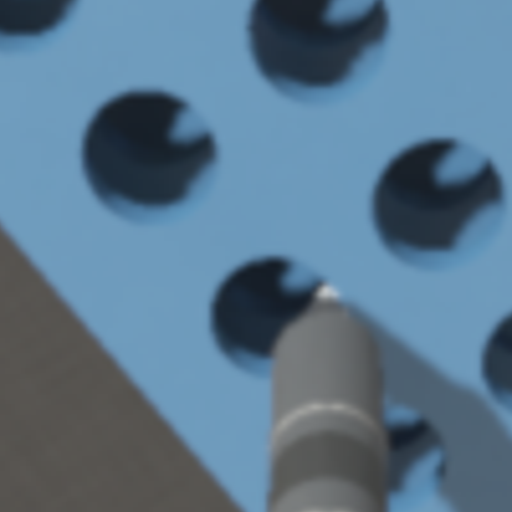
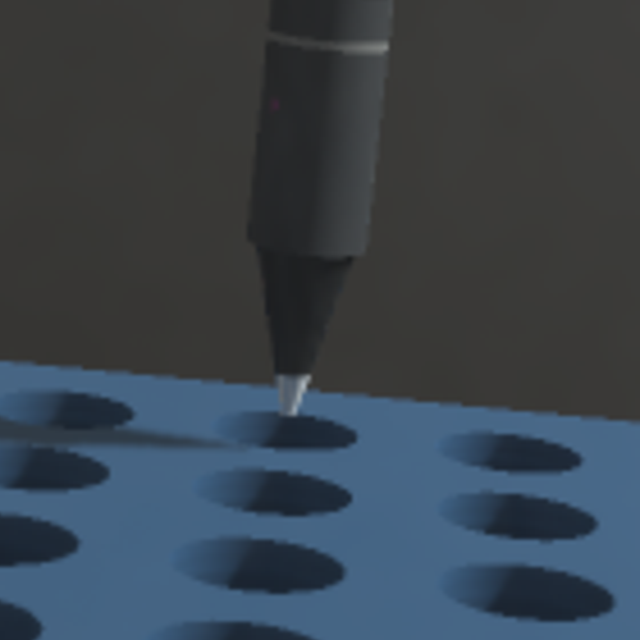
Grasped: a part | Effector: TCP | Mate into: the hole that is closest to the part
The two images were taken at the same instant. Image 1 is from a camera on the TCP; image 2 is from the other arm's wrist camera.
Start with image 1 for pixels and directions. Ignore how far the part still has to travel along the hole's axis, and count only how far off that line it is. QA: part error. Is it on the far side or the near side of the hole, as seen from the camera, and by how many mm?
Near side, 5.4 mm
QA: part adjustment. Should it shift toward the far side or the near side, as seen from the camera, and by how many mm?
Far side, 5.4 mm
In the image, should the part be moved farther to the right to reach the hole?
No
